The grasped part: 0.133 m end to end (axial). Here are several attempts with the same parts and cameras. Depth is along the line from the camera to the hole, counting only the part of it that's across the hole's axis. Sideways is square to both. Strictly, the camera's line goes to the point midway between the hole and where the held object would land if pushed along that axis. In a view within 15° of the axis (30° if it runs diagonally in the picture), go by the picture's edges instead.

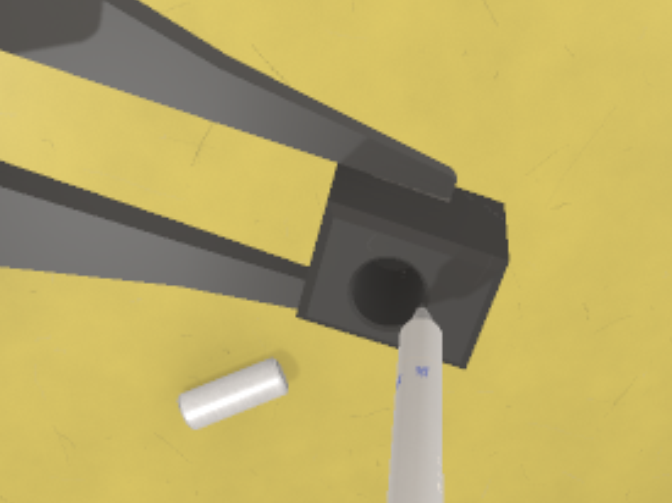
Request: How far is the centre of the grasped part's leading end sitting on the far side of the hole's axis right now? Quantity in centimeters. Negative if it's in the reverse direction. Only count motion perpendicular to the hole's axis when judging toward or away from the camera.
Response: 0.15

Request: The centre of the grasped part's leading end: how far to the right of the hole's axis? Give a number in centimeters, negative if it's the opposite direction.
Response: 0.74

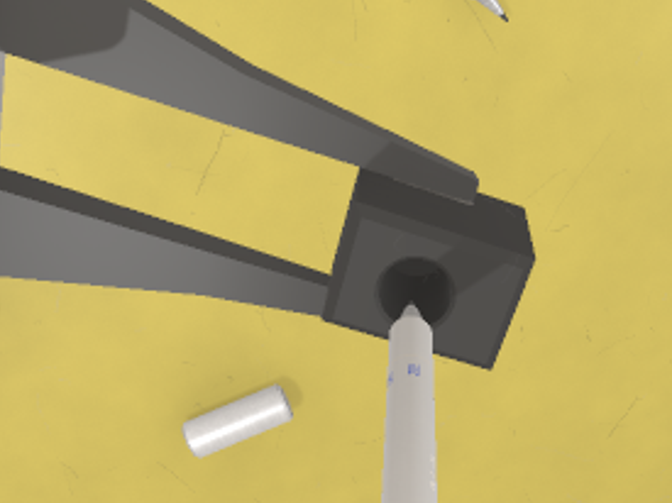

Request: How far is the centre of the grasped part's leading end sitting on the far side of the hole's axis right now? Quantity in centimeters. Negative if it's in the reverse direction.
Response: 0.17

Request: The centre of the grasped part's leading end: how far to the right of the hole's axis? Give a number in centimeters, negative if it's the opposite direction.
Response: -0.08

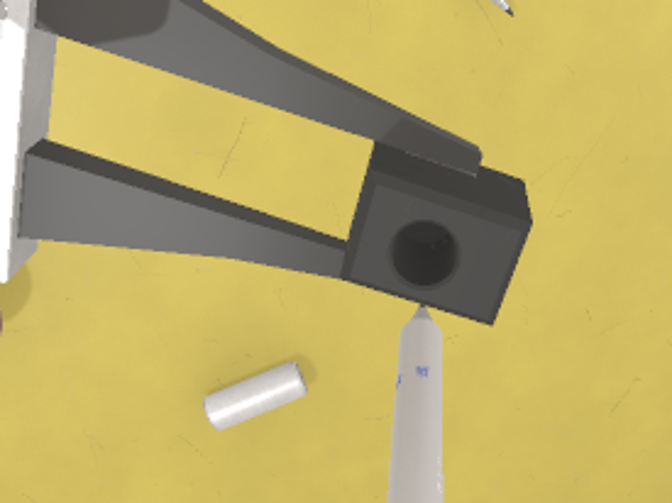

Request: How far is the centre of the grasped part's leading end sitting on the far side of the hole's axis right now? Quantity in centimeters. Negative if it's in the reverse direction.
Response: 0.00

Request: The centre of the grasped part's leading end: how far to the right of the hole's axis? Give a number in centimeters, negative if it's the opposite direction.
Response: 0.00

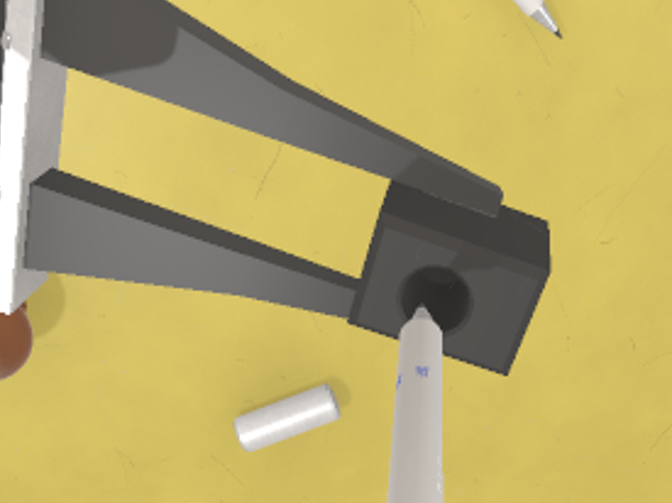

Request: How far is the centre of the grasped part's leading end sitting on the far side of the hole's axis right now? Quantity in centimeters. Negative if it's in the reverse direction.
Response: -0.32

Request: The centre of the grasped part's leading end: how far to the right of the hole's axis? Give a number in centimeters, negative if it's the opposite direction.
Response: -0.26

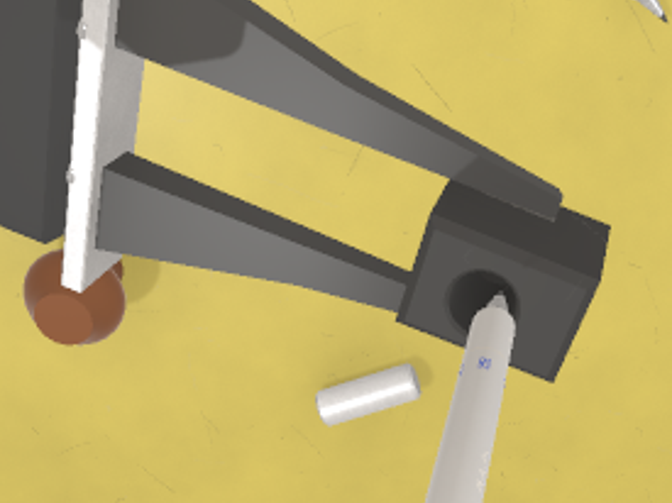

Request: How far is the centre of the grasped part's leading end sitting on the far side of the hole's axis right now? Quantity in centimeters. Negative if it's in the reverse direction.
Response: -0.87

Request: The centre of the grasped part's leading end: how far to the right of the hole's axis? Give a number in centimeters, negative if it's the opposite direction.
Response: 0.29

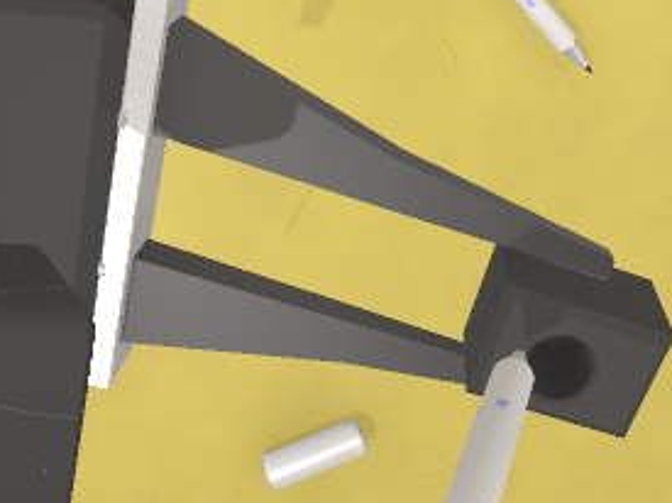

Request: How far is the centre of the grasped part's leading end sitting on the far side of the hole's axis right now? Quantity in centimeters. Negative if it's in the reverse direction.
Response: -0.83

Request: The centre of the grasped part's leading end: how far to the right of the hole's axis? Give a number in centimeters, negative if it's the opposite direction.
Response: -0.72

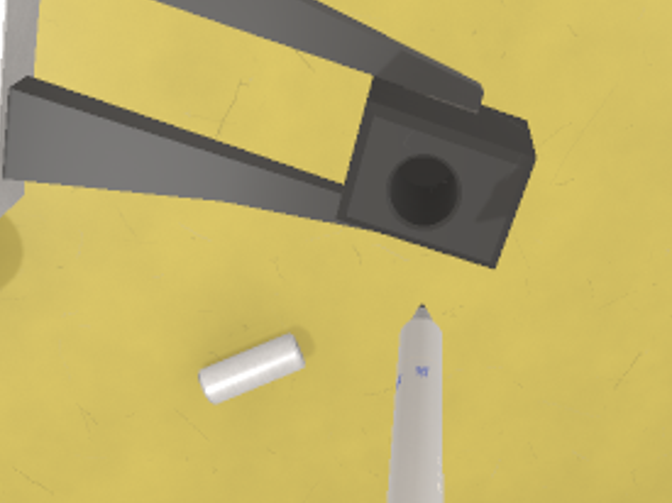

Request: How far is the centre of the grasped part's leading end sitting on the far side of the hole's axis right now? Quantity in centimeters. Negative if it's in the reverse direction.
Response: 1.48

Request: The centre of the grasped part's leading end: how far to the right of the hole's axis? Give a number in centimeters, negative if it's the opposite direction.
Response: 0.07

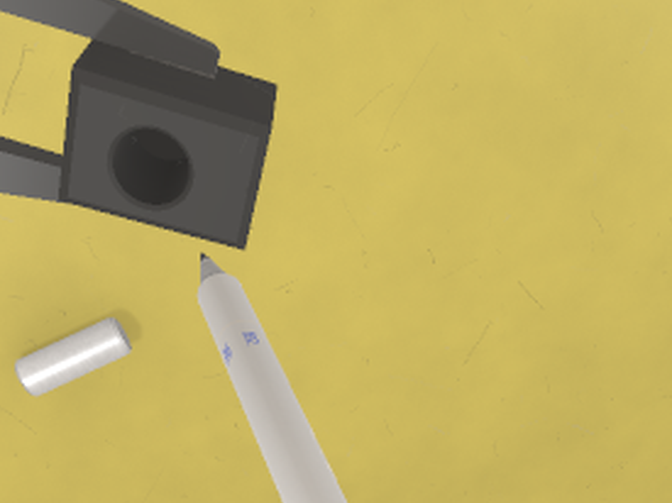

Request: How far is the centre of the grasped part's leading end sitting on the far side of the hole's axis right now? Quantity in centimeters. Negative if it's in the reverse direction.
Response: 0.53

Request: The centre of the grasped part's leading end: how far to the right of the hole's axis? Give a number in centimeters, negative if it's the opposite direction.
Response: 1.42
